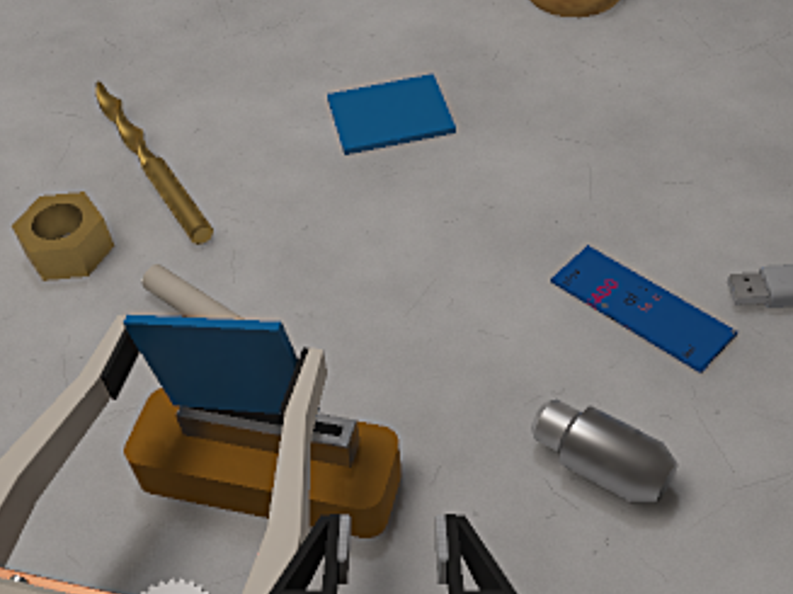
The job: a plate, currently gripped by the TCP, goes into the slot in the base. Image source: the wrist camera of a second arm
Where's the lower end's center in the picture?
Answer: (245,407)
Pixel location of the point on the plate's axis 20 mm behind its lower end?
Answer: (223,367)
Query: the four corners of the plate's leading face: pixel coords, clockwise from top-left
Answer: (177,397), (320,408), (316,417), (173,405)
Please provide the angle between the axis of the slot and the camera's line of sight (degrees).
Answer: 36°
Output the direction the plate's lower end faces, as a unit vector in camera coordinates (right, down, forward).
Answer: [0.22, 0.64, 0.74]
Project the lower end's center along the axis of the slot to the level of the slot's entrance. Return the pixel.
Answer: (247,415)
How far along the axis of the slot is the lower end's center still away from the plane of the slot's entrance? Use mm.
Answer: 4 mm
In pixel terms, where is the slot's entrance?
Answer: (265,417)
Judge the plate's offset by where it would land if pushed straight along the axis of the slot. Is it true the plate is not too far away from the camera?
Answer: No
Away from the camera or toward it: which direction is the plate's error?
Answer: Away from the camera.
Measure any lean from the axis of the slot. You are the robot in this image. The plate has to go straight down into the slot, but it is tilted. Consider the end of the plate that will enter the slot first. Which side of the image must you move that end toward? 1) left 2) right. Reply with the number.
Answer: 1
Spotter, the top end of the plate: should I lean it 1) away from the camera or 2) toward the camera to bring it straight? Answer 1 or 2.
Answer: 2
